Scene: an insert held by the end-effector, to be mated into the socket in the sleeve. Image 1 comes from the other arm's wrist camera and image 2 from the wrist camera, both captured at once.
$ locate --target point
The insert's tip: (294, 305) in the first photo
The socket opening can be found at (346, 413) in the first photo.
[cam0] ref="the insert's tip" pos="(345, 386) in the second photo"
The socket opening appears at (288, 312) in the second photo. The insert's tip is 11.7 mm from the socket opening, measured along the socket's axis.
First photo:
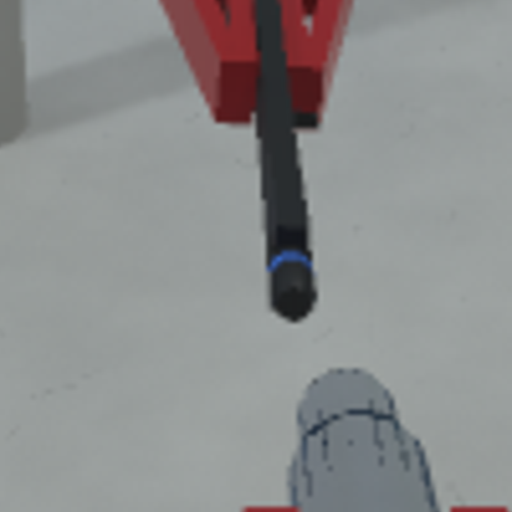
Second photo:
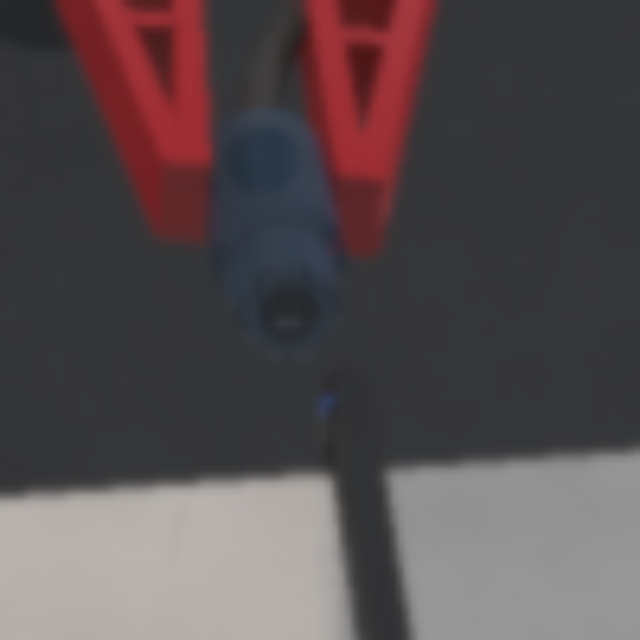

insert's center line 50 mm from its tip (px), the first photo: (263, 24)
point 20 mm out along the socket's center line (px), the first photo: (317, 260)
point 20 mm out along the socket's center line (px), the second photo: (316, 473)
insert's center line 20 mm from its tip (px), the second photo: (372, 569)
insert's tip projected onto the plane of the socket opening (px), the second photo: (327, 298)
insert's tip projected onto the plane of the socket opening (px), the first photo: (309, 398)

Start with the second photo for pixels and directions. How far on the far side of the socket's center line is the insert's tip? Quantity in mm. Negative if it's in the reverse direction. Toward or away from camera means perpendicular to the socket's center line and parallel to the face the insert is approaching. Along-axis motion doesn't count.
-0.5

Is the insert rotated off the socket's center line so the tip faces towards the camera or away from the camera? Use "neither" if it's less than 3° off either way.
neither

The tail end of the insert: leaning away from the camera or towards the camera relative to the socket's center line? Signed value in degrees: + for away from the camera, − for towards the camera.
-0.5

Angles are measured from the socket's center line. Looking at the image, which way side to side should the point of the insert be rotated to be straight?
Left
